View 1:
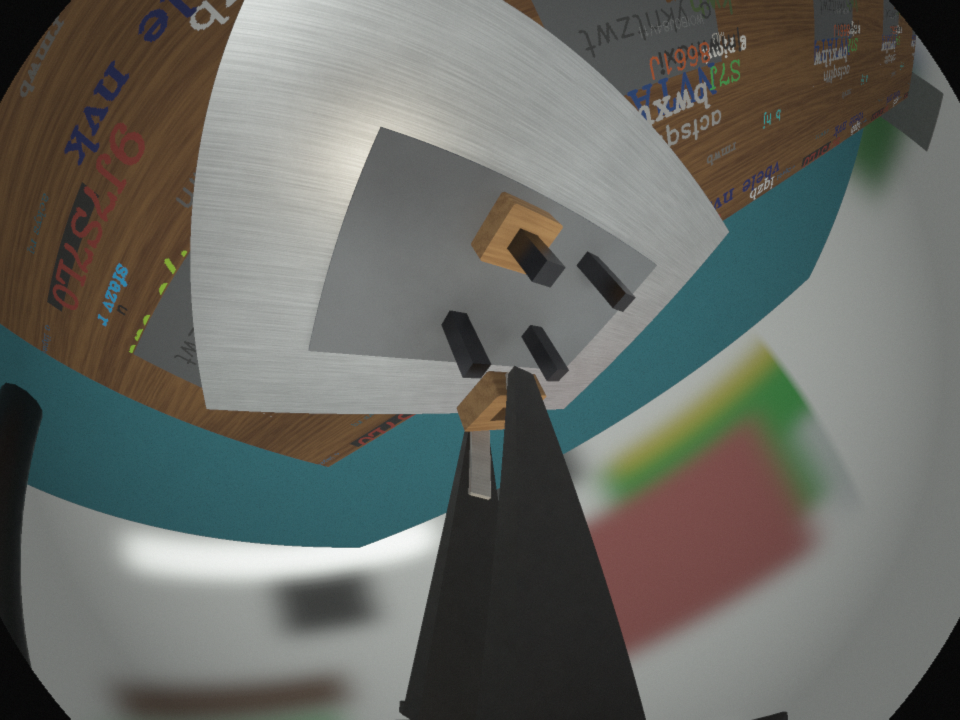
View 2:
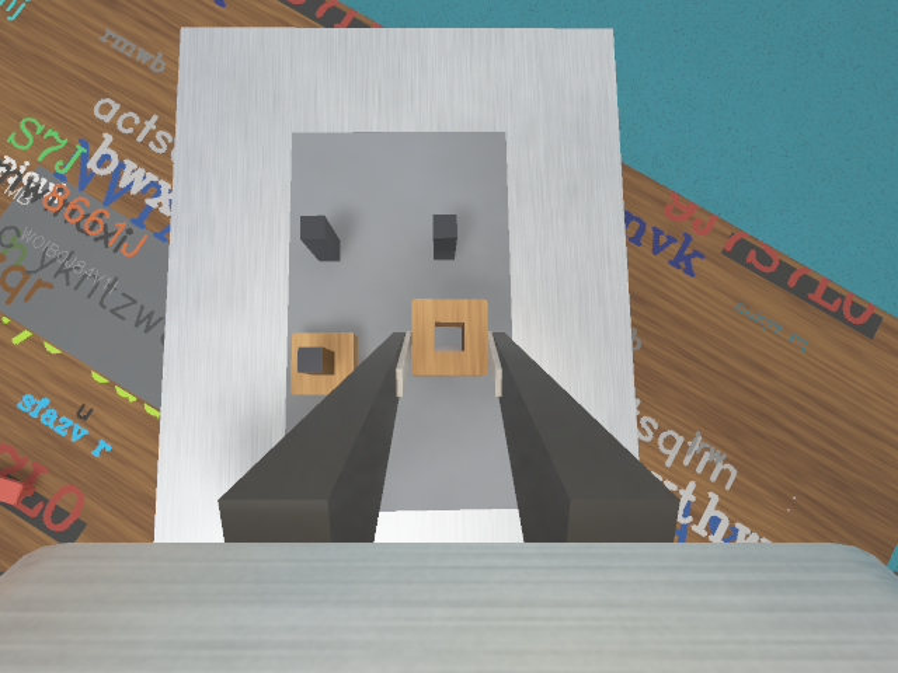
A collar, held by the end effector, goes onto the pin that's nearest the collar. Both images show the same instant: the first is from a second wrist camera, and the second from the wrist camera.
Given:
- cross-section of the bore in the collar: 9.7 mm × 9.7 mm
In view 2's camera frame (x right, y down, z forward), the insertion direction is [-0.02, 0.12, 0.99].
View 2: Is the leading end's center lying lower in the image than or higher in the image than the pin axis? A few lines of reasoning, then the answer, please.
Leading end at [447, 340], pin at [447, 357]
Gap along the axis ≈ 10.0 mm
Pushed straight on, it lands at [447, 343]
Its miss has a component of 14.0 px toward the top of the picture
Scale that way ≈ 2.67 px/mm
Offset = 14.0 / 2.67 = 5.2 mm
So: higher
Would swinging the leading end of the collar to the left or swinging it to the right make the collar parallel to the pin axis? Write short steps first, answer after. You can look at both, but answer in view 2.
Leading end at [447, 340]
10 mm back along its center line: [449, 337]
If it were straight, that would be at [448, 337]
The difference has a component of 1.0 px to the right
At about 2.99 px/mm, that's 1.0 / 2.99 = 0.3 mm
Its back end leans asin(0.3 / 10) = 2° that way, so its leading end points to the left
So: right
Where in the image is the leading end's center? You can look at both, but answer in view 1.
[495, 391]
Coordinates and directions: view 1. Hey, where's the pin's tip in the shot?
[477, 371]
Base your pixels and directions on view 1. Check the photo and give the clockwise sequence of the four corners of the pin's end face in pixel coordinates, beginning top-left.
[473, 363], [491, 364], [480, 378], [462, 377]
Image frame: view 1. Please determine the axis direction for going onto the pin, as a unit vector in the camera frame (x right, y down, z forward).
[-0.35, -0.75, 0.56]
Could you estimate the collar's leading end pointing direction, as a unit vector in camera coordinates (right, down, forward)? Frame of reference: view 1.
[-0.33, -0.77, 0.54]
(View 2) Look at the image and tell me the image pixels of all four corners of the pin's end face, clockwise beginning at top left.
[434, 345], [459, 345], [459, 369], [434, 370]
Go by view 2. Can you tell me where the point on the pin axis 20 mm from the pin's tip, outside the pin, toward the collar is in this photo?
[448, 352]
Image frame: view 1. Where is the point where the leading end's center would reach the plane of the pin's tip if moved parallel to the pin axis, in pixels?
[487, 372]
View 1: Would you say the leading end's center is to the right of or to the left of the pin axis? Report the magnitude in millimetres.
right, 3.6 mm
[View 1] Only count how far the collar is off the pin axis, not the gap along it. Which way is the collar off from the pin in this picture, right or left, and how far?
Right, 3.6 mm
